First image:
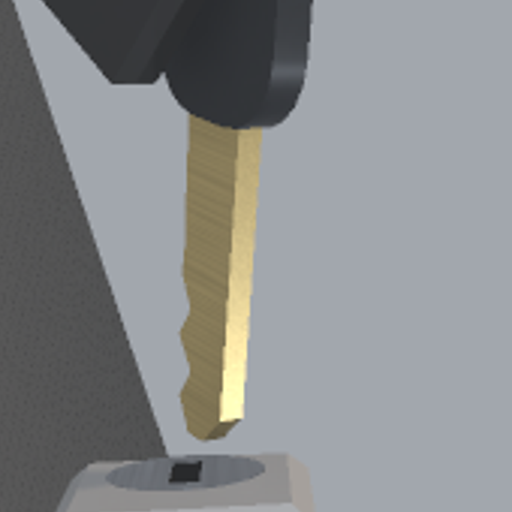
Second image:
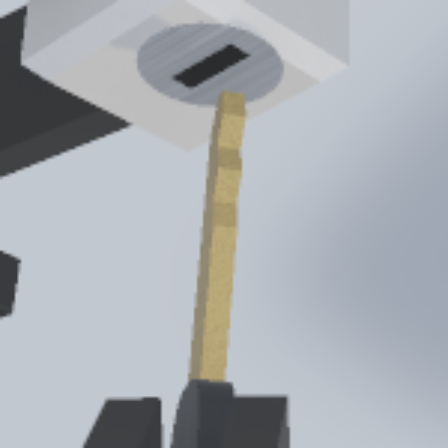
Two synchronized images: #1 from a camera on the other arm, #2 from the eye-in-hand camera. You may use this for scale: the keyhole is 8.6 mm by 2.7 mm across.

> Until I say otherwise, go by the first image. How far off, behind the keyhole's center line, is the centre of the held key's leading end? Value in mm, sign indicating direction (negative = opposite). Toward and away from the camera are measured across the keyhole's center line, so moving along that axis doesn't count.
1.0
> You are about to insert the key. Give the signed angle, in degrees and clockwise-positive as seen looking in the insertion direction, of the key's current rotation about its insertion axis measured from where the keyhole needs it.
-32.1°
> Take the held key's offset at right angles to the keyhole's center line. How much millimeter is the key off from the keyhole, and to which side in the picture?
1.9 mm to the right
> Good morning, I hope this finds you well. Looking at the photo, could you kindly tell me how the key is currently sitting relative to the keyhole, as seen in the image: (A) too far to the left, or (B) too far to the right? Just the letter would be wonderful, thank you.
B
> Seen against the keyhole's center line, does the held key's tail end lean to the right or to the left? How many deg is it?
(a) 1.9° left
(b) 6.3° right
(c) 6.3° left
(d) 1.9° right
b
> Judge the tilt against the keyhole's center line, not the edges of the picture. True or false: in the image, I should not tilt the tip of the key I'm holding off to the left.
True
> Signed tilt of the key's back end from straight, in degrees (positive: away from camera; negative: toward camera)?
-11.2°
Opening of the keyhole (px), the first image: (186, 472)
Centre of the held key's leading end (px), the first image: (205, 435)
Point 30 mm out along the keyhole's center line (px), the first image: (164, 130)
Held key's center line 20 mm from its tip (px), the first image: (218, 217)
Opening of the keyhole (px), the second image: (210, 66)
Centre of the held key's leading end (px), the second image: (231, 96)
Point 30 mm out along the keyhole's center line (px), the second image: (193, 349)
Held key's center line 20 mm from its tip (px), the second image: (213, 297)
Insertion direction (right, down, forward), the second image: [-0.03, -0.88, 0.48]
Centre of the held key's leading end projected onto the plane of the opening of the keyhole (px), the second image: (232, 70)
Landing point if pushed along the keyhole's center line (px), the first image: (207, 468)
